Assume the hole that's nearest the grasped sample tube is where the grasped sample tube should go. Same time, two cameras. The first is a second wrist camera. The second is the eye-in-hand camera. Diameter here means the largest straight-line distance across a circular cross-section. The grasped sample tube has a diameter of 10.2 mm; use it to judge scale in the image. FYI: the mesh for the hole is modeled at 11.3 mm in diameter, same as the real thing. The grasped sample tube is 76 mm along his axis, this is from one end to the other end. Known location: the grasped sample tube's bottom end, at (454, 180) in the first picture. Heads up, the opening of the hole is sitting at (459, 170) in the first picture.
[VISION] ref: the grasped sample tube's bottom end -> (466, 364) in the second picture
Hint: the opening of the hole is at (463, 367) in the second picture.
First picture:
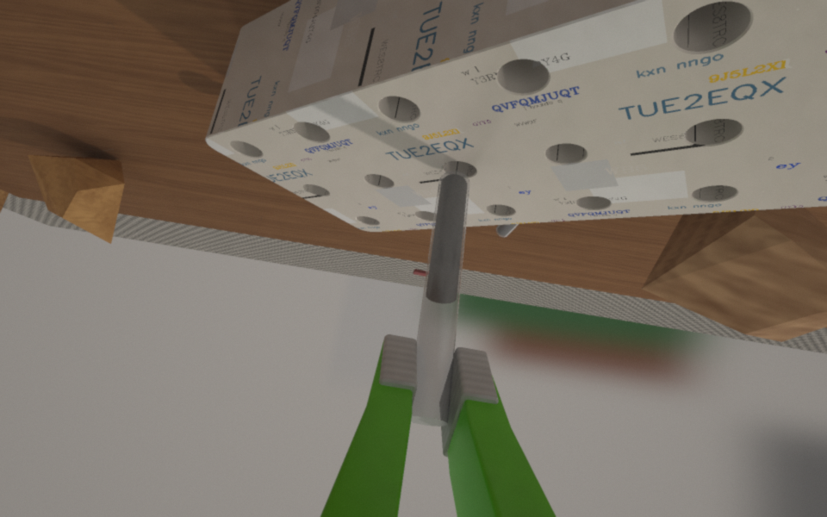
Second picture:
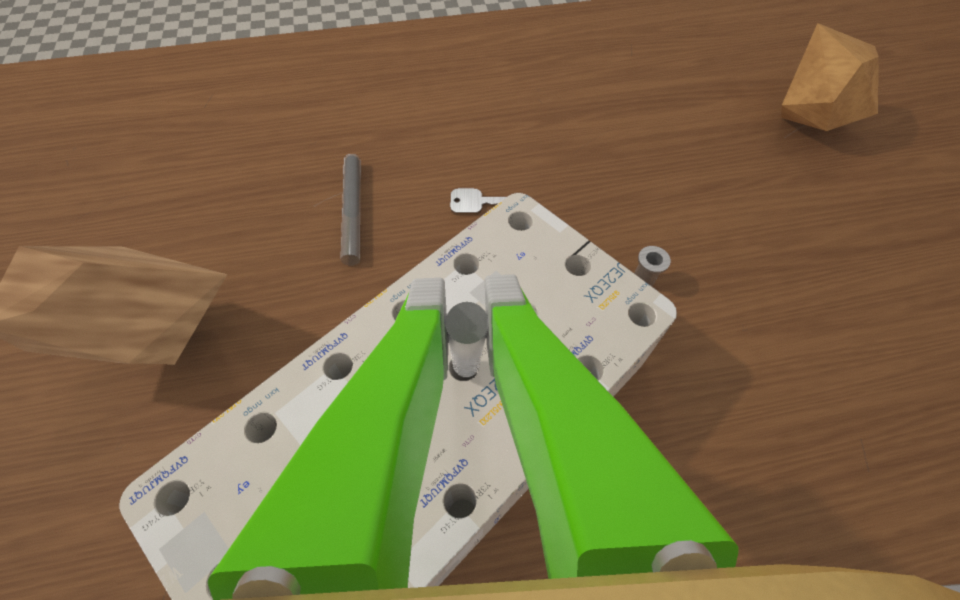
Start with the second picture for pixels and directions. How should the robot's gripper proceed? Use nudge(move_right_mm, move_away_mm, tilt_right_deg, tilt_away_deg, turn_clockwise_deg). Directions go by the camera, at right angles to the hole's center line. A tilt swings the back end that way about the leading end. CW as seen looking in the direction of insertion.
nudge(-1.0, 0.6, 0, 16, 0)
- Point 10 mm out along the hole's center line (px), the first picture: (454, 197)
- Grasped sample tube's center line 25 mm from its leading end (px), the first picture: (447, 243)
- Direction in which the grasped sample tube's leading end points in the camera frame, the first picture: [0.13, -0.85, 0.50]
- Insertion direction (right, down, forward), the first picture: [0.17, -0.96, 0.24]
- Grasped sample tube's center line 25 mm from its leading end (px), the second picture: (466, 354)
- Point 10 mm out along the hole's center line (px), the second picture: (463, 356)
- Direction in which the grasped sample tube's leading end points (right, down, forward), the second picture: [-0.03, 0.24, 0.97]
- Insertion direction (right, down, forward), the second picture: [-0.01, 0.50, 0.87]
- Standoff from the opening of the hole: 4 mm
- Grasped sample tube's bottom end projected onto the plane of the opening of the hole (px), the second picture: (466, 368)
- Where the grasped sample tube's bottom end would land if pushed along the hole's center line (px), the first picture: (456, 168)
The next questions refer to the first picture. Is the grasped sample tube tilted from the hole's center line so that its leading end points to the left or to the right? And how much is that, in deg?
2° left
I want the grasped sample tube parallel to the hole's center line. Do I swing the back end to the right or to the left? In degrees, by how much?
2° left
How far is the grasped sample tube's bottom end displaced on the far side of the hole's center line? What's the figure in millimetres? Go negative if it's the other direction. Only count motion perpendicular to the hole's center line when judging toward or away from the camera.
-1
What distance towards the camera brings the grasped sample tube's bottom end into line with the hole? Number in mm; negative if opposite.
-1
